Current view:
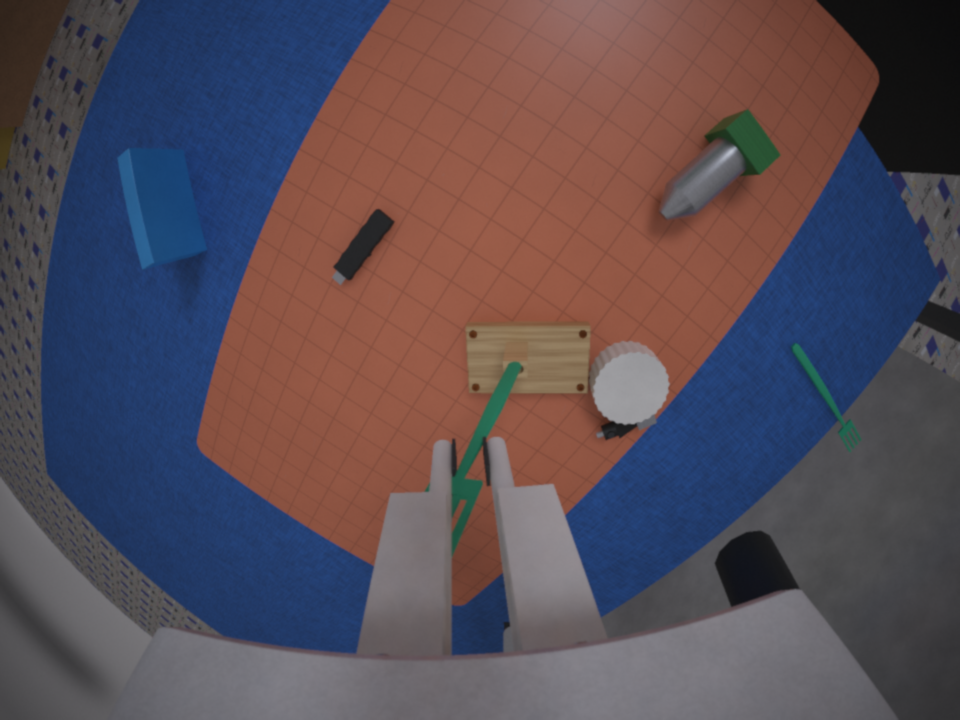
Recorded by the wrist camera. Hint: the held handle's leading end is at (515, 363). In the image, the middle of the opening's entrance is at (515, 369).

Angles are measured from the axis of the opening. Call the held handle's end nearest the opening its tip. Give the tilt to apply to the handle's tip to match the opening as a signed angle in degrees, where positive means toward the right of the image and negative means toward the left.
-8°

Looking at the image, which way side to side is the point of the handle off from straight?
Right

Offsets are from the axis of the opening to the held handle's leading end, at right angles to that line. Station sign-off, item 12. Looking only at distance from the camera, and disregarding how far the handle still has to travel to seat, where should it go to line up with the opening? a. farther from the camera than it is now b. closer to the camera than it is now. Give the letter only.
a

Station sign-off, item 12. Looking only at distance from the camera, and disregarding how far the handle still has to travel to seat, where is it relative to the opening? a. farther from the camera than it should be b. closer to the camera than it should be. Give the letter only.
b
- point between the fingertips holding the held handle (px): (469, 446)
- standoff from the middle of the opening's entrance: 1.2 mm
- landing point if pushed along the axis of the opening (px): (515, 362)
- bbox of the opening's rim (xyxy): [507, 364, 523, 373]
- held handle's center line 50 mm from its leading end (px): (499, 397)
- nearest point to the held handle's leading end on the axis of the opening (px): (515, 370)
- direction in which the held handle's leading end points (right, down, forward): [0.25, -0.35, 0.90]
